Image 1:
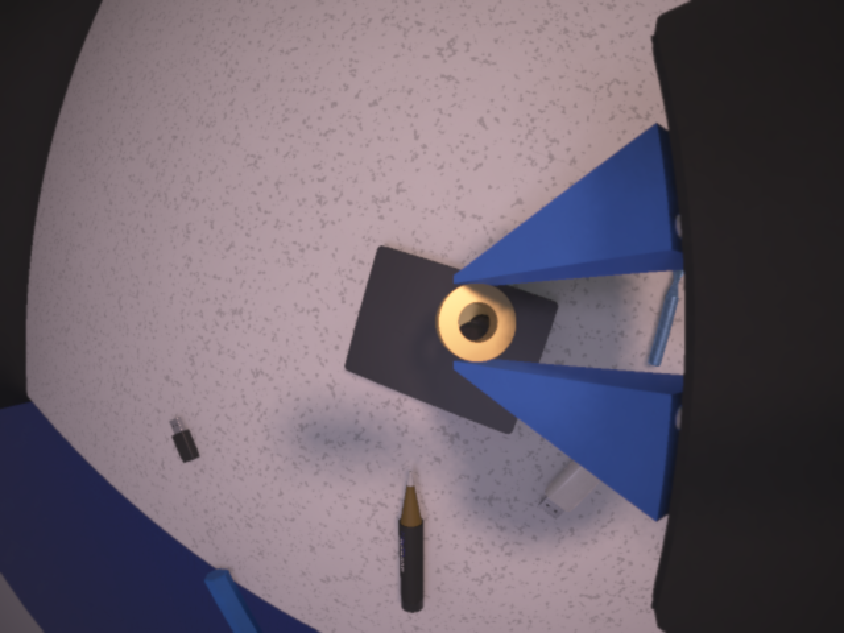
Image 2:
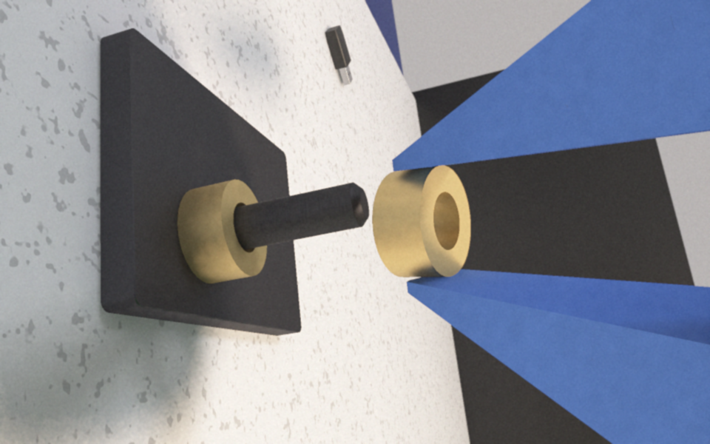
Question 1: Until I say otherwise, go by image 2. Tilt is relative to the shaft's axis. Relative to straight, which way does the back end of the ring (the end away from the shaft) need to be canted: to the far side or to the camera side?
Far side
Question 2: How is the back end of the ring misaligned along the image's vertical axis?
Tilted down
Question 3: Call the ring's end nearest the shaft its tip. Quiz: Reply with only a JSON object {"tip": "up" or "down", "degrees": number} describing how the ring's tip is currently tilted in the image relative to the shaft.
{"tip": "up", "degrees": 6}
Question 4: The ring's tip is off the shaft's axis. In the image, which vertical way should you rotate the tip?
Down
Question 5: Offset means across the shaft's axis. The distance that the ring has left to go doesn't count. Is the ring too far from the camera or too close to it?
Too close to the camera, by 2.4 mm.
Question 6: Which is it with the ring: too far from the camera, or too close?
Too close to the camera, 2.4 mm.
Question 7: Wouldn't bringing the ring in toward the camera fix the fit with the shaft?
No
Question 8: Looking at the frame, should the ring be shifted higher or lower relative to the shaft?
Higher
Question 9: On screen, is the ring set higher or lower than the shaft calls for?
lower
